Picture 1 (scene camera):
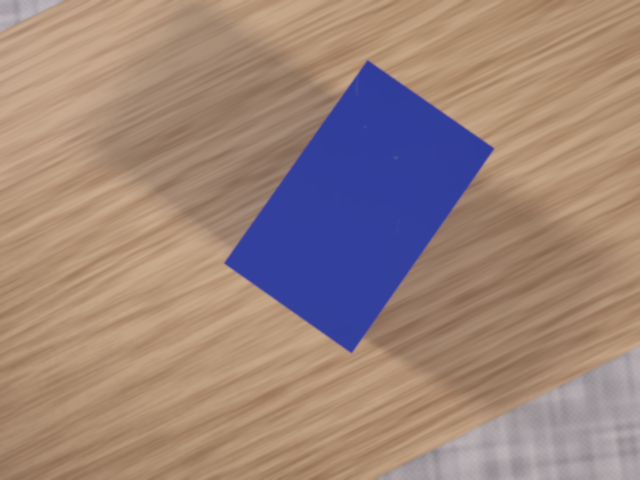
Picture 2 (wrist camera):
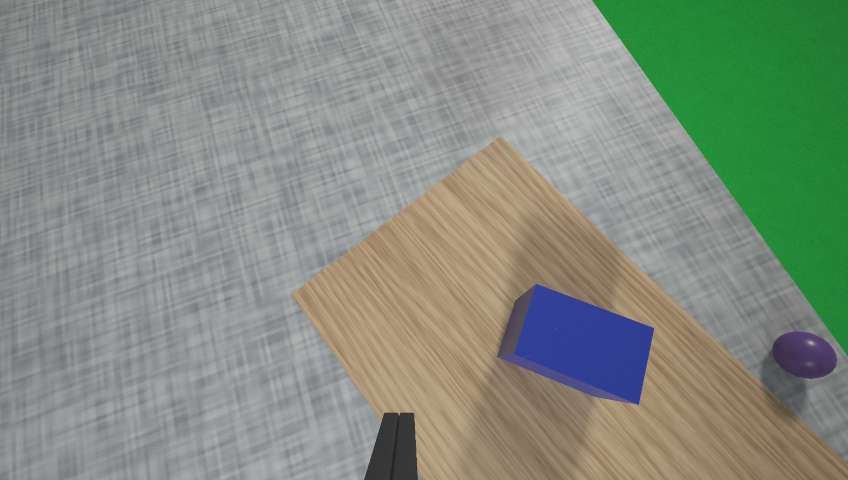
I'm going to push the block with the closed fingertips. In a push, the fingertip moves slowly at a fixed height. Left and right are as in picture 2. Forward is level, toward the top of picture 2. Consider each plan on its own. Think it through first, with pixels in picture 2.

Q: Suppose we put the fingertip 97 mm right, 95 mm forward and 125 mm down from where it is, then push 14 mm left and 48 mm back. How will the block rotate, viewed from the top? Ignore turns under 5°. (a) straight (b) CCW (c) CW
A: Center of mass: [567, 344]
Path: [554, 254] to [540, 324]
Looking along the push, its line passes 17 mm right of the center of mass.
Pushing on the right turns it counterclockwise.
Answer: b

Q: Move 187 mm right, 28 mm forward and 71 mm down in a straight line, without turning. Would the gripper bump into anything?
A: Path of the gripper's tip: [399, 434] to [782, 350]
Height above the table: 147 mm to 76 mm
Nothing is in the way.
Answer: No.

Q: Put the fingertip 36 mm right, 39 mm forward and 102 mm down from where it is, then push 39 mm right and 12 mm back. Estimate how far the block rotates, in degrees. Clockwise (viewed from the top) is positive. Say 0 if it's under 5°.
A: Center of mass: [567, 344]
Path: [475, 334] to [543, 354]
Looking along the push, its line passes 12 mm right of the center of mass.
Pushing on the right turns it counterclockwise.
Answer: -19

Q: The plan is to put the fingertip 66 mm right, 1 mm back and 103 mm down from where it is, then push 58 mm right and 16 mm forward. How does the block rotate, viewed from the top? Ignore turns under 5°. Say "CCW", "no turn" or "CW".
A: Center of mass: [567, 344]
Path: [530, 405] to [628, 374]
Looking along the push, its line passes 25 mm right of the center of mass.
Pushing on the right turns it counterclockwise.
Answer: CCW

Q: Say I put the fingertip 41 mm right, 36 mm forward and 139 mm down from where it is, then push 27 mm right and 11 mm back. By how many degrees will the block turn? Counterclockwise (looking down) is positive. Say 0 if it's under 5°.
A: Center of mass: [567, 344]
Path: [476, 342] to [516, 359]
Looking along the push, its line passes 19 mm right of the center of mass.
Pushing on the right turns it counterclockwise.
Answer: 16
